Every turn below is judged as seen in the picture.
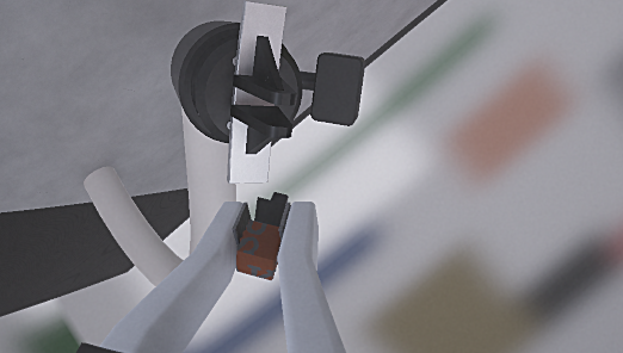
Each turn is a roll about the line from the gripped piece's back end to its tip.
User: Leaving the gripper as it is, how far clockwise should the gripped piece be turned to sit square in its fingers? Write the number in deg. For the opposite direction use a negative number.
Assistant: -15
